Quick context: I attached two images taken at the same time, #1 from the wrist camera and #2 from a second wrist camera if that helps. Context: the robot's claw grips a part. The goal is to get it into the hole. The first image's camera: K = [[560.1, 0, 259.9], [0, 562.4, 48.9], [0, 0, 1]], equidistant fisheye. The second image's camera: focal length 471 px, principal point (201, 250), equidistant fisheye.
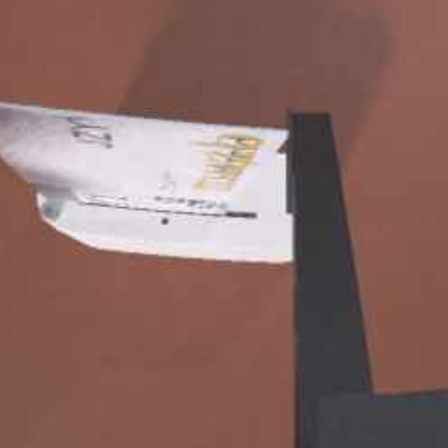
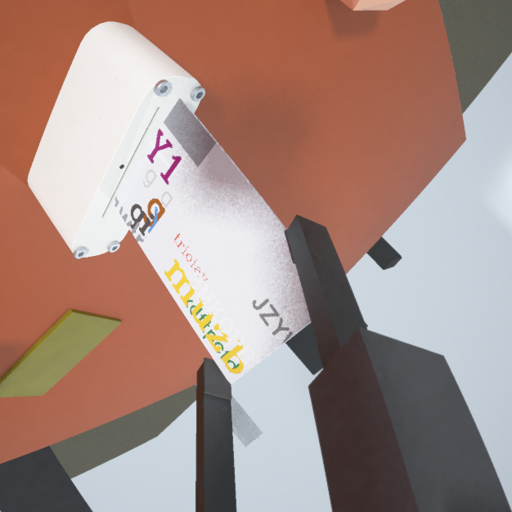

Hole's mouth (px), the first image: (165, 209)
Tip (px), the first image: (133, 206)
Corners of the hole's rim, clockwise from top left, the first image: (79, 197), (255, 212), (255, 218), (78, 203)
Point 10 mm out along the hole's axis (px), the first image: (162, 203)
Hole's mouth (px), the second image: (128, 166)
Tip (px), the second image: (143, 153)
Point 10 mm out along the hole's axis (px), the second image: (142, 182)
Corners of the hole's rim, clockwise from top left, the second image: (157, 108), (161, 108), (105, 217), (101, 217)
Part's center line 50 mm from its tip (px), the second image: (217, 257)
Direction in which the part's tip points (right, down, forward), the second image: [-0.54, -0.78, 0.33]
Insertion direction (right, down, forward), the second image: [-0.60, -0.70, 0.38]
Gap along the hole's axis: 4.2 mm
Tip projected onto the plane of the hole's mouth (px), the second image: (137, 147)
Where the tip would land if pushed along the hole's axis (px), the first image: (135, 208)
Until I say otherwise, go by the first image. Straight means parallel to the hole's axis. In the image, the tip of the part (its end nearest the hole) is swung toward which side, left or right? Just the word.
left
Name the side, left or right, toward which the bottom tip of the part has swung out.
left
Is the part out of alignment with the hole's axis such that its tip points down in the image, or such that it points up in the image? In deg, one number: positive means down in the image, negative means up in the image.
-1
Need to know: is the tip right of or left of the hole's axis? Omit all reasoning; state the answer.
Left
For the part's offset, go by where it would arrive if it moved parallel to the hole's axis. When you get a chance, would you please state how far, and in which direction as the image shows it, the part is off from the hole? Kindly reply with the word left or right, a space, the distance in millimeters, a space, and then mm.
left 9.3 mm
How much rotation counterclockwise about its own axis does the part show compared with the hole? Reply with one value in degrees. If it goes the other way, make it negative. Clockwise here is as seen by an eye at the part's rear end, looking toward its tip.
1
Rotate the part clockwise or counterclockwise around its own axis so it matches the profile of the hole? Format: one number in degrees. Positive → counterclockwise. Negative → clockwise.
-1
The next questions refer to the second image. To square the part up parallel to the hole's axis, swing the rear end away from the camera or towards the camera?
Towards
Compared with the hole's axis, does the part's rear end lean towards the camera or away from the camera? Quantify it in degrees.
Away, 3°
